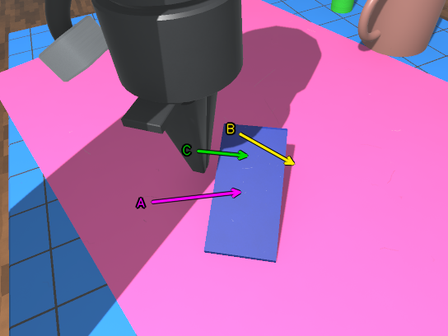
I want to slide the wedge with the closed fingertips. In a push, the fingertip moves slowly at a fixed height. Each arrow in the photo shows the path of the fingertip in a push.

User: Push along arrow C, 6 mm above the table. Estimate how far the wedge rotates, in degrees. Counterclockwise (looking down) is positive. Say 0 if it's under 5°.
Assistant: -23

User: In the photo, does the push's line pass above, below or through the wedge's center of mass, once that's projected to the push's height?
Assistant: Above it

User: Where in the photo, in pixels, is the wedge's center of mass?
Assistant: [250, 179]

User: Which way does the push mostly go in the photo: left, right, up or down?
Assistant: right
